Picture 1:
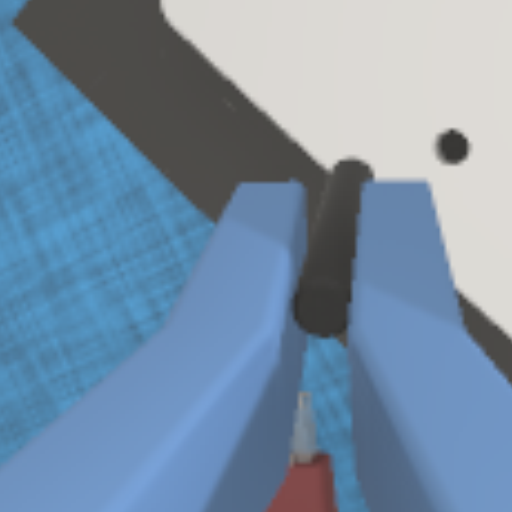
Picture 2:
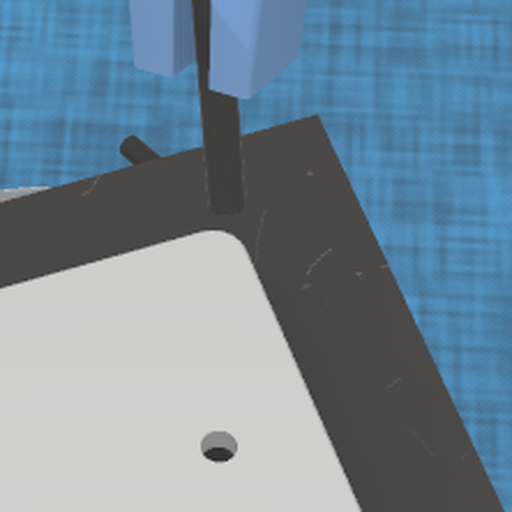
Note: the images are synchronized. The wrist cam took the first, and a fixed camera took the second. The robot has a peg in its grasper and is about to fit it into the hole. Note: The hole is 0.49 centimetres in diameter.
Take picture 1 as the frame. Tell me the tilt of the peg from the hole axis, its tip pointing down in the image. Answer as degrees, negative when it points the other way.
-10

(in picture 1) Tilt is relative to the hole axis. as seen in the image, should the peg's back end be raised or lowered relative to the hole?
it should be raised.

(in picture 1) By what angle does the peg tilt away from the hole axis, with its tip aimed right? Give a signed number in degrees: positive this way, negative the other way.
-11
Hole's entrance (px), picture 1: (451, 147)
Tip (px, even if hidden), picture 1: (351, 179)
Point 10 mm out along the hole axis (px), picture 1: (438, 152)
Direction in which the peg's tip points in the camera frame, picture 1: [0.02, -0.15, 0.99]
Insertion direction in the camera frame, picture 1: [0.21, 0.03, 0.98]
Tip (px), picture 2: (227, 207)
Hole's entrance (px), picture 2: (218, 446)
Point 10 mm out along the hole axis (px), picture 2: (220, 406)
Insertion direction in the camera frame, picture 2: [0.00, 0.51, 0.86]
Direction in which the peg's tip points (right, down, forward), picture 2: [0.07, 0.71, 0.70]
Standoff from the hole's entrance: 53.6 mm
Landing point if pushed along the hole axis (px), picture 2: (218, 447)
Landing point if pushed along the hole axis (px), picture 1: (451, 146)

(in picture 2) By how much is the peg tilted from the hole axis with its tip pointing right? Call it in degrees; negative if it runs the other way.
5

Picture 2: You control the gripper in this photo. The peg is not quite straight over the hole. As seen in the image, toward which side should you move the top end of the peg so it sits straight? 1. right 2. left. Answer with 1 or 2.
1
